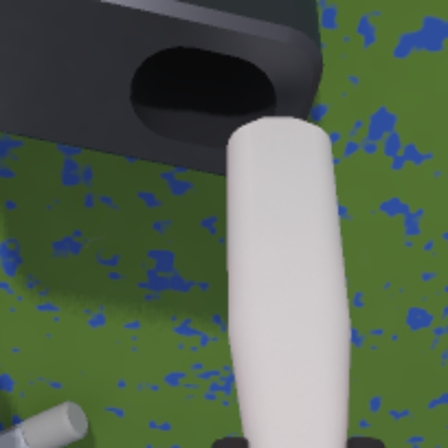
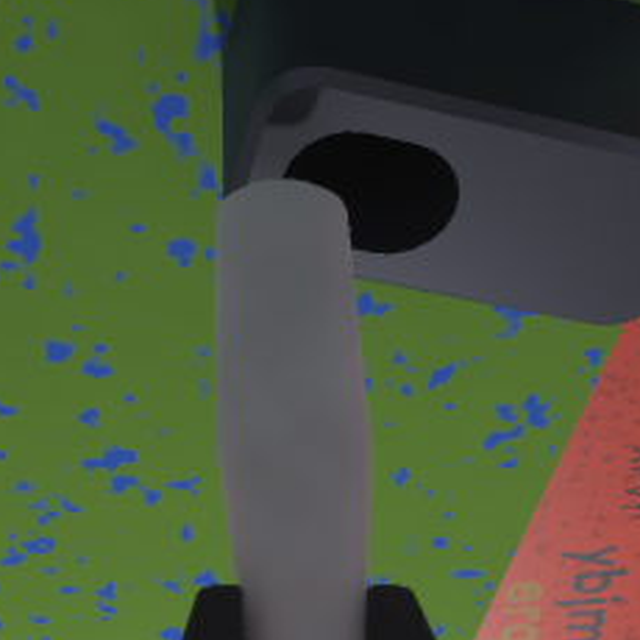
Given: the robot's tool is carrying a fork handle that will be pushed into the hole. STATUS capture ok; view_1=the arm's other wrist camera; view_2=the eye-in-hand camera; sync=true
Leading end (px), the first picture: (278, 134)
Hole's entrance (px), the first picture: (203, 99)
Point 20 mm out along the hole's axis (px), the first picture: (202, 181)
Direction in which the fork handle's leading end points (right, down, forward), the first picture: [-0.02, -0.78, 0.63]
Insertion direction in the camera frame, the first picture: [-0.02, -0.78, 0.63]
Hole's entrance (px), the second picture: (369, 195)
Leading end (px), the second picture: (280, 200)
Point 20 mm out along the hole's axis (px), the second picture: (382, 298)
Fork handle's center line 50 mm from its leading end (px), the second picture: (297, 507)
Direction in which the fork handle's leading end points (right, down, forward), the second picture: [-0.02, -0.78, 0.63]
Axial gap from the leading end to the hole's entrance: 5.0 mm
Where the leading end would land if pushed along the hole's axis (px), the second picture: (279, 176)
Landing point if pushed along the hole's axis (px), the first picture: (277, 115)

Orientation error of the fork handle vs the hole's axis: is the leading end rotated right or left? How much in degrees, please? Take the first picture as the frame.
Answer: 0°

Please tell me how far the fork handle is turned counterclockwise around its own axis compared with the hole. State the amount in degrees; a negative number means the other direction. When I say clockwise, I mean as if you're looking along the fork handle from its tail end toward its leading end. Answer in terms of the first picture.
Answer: 13

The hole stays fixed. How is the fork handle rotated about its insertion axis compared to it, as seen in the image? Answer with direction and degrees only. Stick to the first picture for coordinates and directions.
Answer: counterclockwise 13 degrees

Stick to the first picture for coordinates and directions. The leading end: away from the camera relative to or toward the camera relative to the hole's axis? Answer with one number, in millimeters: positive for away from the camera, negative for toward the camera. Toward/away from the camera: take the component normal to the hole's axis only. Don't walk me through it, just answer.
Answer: 3.1

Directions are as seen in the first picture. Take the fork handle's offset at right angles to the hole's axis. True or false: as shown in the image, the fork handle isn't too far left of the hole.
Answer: True
